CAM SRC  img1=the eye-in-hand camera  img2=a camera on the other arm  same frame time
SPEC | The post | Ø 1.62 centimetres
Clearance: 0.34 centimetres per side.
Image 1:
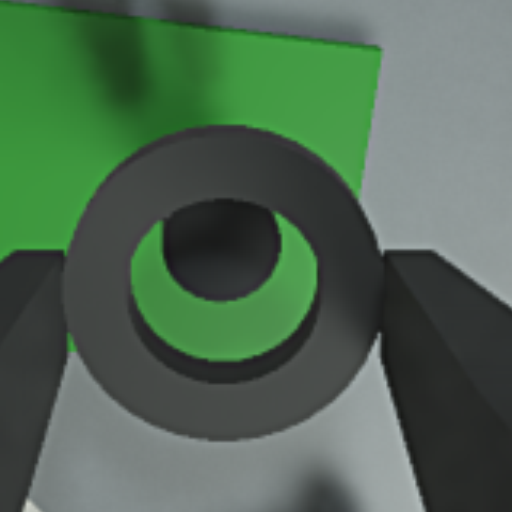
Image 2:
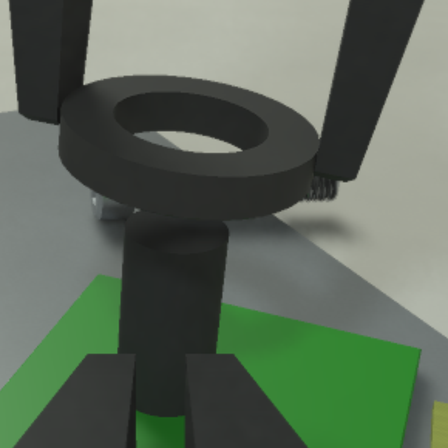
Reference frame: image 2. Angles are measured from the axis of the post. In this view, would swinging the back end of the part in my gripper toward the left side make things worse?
No

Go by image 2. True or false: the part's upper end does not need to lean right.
true

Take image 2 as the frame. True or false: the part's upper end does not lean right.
false
